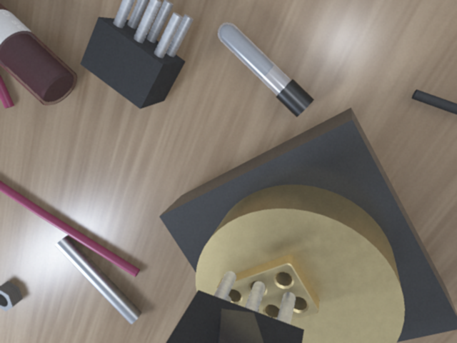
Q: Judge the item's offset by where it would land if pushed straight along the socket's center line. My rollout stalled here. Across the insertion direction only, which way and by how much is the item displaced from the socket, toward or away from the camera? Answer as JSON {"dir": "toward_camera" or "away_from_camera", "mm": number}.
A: {"dir": "toward_camera", "mm": 2}

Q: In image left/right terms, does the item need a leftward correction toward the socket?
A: No

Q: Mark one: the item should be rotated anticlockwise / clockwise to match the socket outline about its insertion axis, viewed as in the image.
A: anticlockwise

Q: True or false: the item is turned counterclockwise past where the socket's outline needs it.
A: False
